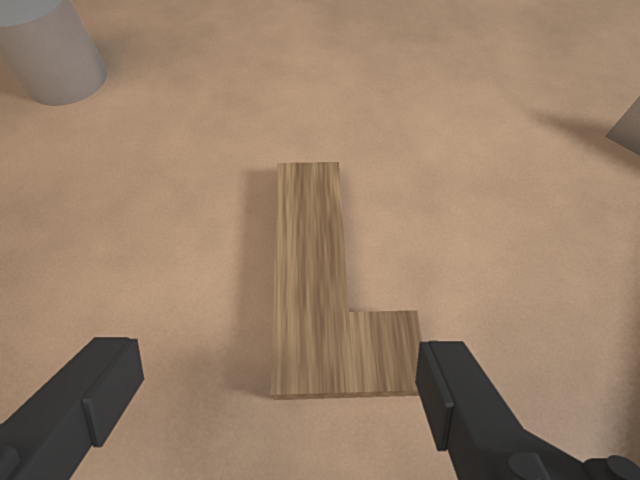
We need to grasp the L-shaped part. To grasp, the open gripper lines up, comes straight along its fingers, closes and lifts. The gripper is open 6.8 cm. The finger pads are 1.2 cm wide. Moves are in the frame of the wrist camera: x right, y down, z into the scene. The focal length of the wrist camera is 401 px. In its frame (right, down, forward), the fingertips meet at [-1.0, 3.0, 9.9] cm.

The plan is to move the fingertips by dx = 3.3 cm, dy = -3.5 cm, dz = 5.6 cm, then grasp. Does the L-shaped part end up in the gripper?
No
